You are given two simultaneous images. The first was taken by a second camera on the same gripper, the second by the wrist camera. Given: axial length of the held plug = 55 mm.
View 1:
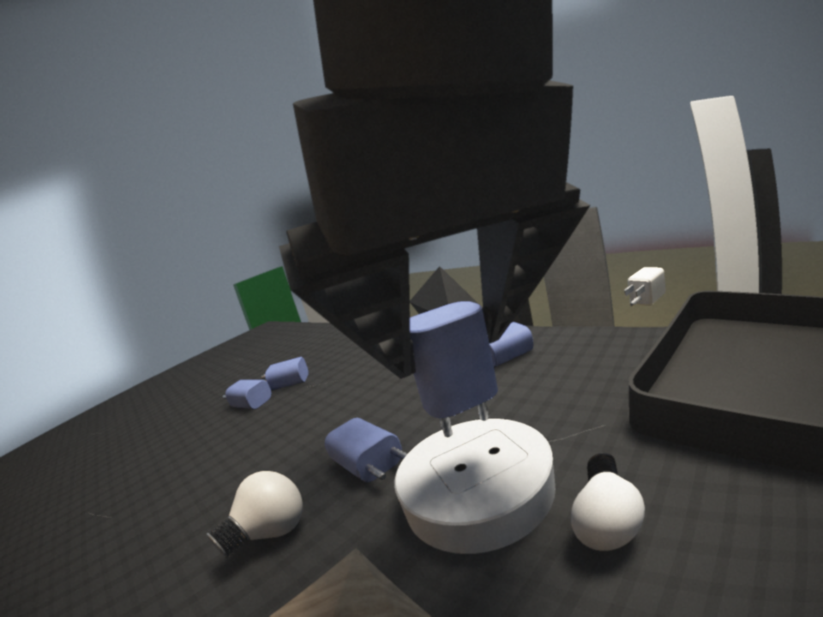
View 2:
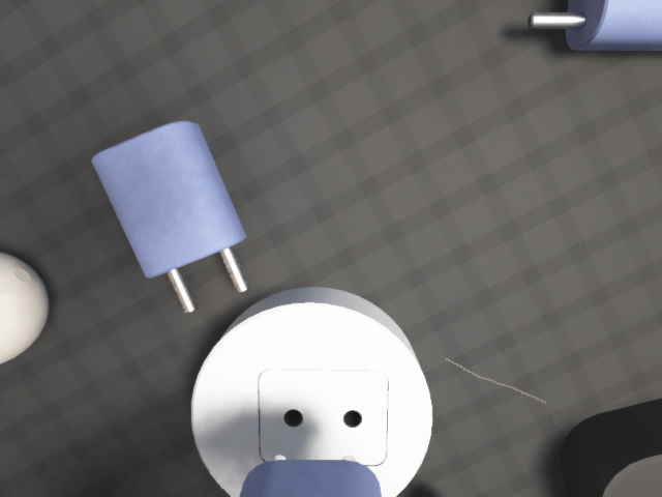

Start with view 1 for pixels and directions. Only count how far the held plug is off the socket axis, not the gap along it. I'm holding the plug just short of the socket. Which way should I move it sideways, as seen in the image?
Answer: Right.
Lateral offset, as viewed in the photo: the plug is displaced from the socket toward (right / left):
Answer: Left
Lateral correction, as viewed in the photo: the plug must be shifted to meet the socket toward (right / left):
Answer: Right
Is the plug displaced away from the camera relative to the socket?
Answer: No
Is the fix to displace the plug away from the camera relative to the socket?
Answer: Yes
